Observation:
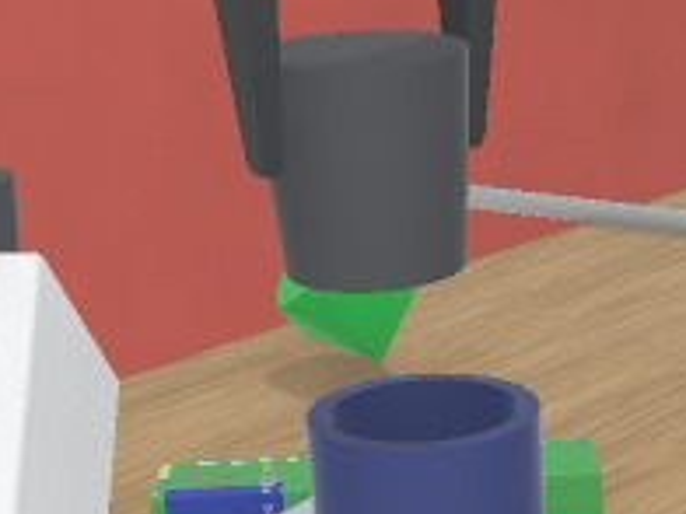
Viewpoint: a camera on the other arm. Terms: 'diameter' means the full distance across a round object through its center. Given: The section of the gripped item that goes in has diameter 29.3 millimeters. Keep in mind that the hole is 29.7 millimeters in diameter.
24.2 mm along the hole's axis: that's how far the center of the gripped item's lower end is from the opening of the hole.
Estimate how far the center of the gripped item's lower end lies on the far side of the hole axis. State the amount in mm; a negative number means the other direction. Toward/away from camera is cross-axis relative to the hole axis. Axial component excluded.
-3.8
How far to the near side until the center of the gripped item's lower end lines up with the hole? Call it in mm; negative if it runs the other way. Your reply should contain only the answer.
-3.8
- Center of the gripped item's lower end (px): [376, 266]
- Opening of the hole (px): [423, 409]
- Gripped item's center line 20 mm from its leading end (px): [365, 133]
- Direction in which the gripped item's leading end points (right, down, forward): [0.02, 0.93, 0.37]
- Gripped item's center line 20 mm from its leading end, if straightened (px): [367, 132]
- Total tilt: 2°
